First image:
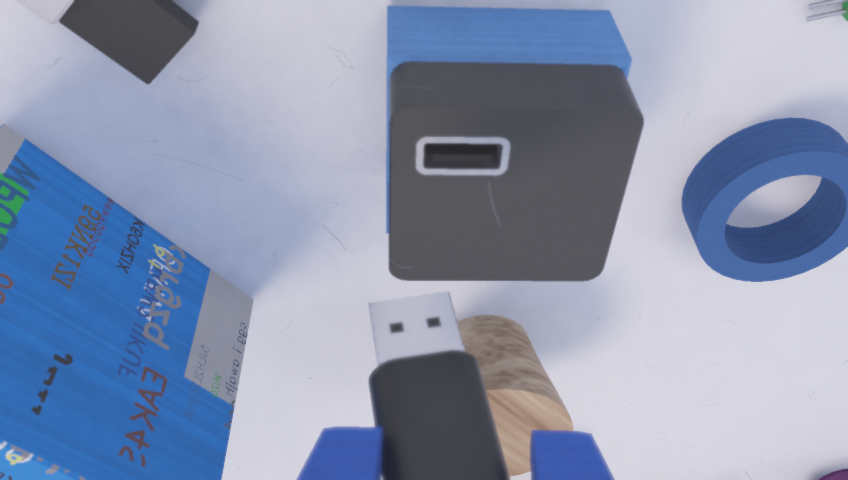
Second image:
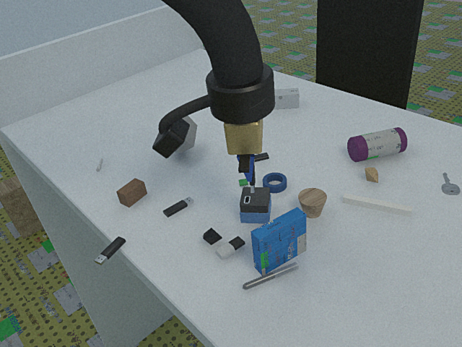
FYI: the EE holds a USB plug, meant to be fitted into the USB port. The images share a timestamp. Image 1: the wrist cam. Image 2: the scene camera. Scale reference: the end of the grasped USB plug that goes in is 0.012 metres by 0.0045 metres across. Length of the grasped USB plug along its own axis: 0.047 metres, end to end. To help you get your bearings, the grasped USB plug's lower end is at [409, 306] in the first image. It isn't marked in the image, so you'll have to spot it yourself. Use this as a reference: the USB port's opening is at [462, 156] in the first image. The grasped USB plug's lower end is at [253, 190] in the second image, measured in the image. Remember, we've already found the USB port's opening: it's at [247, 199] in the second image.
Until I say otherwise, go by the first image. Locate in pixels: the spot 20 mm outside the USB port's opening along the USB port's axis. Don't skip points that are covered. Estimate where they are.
[472, 240]

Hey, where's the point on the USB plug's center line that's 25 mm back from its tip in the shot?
[440, 453]

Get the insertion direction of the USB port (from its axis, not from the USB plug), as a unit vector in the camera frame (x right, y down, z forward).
[-0.03, -0.68, 0.74]

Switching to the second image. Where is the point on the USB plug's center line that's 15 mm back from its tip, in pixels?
[252, 181]

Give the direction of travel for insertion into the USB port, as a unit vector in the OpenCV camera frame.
[0.10, 0.80, 0.59]

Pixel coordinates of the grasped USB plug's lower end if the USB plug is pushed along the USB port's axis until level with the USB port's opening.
[254, 204]

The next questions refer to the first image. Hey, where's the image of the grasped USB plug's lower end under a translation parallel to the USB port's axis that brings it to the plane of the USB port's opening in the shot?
[406, 206]

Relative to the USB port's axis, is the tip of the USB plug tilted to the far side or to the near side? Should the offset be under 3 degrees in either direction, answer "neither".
neither

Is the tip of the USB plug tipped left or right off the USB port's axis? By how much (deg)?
left, 7.8 degrees

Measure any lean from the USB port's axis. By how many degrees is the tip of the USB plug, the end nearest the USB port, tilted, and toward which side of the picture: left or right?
7.8° to the left

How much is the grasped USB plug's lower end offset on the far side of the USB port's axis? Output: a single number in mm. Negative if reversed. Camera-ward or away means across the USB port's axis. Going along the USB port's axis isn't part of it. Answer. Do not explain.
9.7

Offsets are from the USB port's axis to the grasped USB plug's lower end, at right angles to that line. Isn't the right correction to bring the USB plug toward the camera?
Yes

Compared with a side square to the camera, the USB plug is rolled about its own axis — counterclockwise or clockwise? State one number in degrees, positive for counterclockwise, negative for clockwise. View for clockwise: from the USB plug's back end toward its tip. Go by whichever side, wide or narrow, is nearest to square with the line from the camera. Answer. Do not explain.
-5.9

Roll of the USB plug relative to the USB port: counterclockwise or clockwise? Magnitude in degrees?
counterclockwise, 3.5 degrees

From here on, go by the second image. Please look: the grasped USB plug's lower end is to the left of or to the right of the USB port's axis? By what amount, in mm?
right, 8.9 mm

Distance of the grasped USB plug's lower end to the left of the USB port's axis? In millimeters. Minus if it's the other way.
-8.9
